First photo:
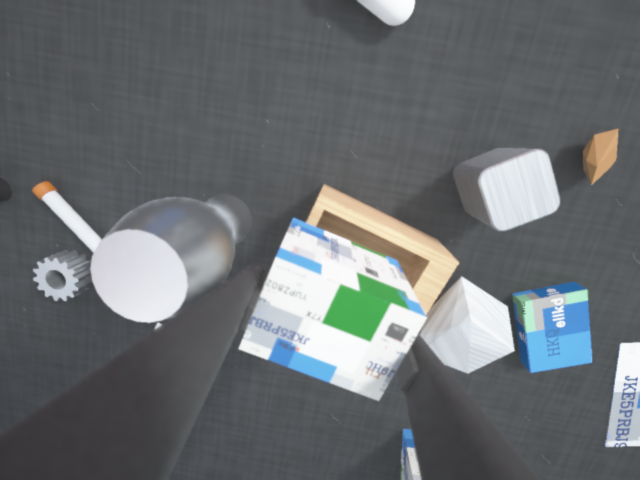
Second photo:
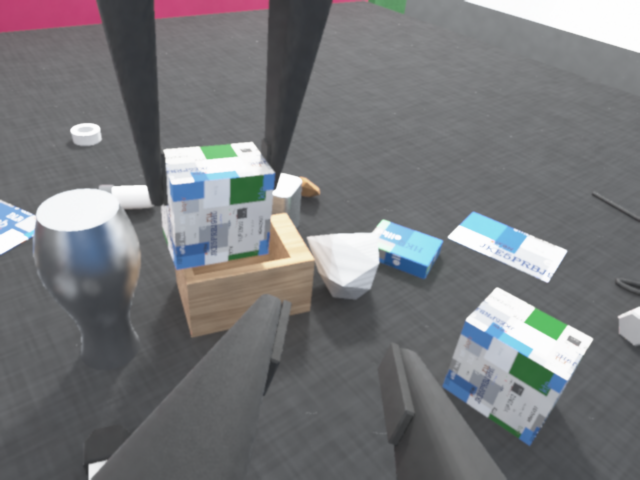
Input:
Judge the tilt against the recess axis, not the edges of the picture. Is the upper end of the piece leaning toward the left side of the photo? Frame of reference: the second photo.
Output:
No
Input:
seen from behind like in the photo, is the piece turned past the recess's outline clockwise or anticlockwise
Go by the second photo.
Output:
anticlockwise
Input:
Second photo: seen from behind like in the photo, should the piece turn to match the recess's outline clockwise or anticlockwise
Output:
clockwise
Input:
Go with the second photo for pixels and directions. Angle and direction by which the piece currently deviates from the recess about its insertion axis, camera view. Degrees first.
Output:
3° counterclockwise
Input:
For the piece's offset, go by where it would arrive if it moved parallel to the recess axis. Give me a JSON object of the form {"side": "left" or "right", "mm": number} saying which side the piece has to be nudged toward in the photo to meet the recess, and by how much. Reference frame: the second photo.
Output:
{"side": "right", "mm": 12.5}
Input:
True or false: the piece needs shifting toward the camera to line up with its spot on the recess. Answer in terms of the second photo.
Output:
False
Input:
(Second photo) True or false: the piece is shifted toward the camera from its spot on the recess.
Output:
True
